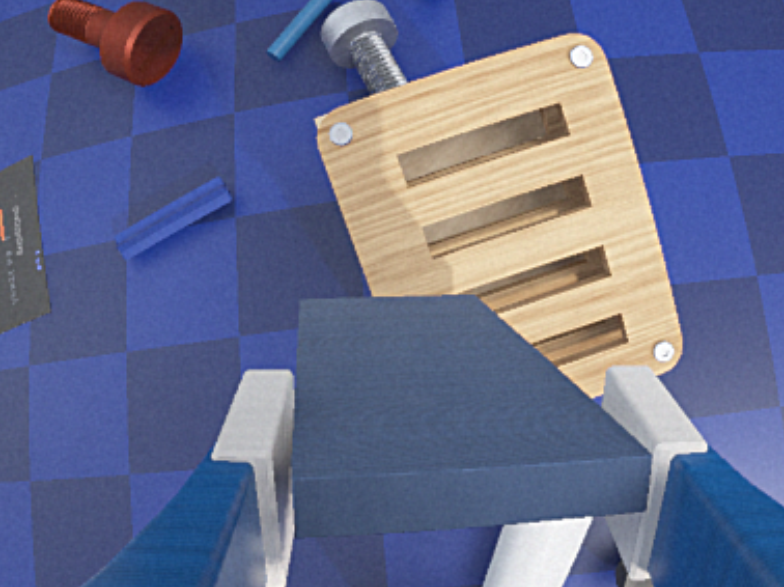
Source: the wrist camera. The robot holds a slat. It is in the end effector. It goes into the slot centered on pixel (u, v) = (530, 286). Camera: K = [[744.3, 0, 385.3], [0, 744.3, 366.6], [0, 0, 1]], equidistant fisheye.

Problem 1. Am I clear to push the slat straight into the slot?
No. Swing the slat's rear end 6 degrees left, pivoting on its tip. Turn it 19 degrees counterclockwise, as seen from its rear end. Move the slat 31.1 mm right and 3.5 mm up in the image. Then guide it straight in.
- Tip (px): (388, 311)
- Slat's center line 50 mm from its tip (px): (425, 386)
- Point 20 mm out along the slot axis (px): (549, 306)
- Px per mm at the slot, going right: 4.5
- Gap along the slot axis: 9.9 mm
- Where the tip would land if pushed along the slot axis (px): (387, 301)
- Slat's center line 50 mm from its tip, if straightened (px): (389, 394)
